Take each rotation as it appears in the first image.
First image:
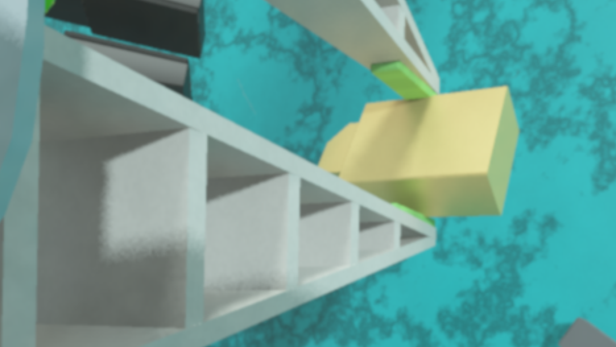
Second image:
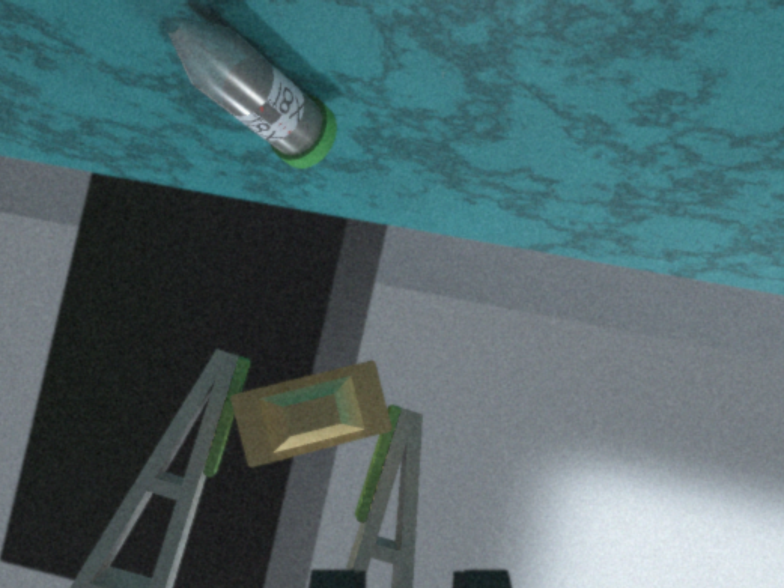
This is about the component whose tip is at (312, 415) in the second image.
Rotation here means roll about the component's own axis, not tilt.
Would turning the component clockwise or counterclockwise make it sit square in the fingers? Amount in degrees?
32 deg counterclockwise
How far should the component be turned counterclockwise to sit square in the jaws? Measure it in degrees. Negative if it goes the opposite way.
32
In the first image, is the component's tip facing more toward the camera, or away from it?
Away
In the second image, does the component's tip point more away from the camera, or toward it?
Toward
